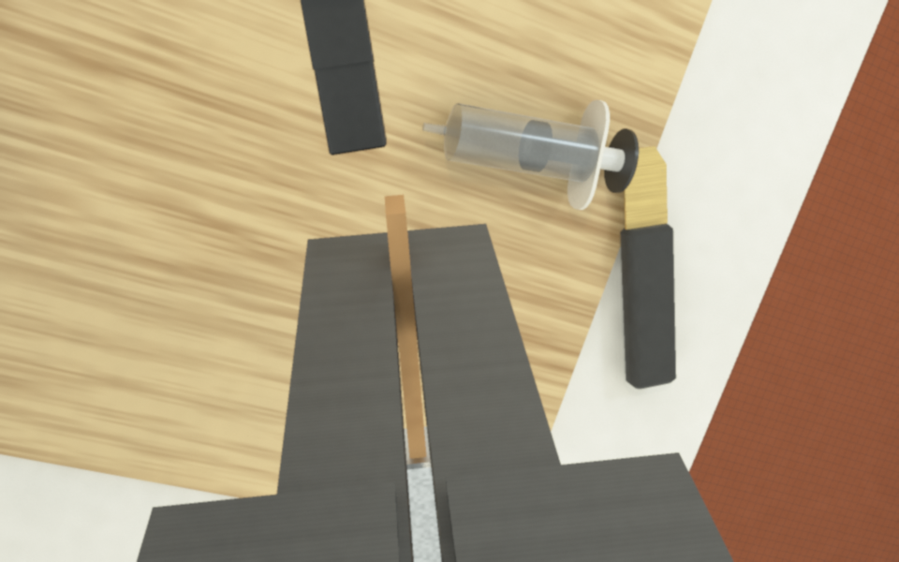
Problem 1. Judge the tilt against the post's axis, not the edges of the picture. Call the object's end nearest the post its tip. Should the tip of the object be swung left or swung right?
It should be swung left.
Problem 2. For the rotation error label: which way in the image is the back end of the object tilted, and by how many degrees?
Left, 4°
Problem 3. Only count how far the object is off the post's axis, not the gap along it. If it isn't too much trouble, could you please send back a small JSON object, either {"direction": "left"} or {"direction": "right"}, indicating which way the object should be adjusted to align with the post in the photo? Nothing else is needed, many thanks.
{"direction": "right"}
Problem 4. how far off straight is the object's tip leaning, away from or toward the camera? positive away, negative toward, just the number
-15°
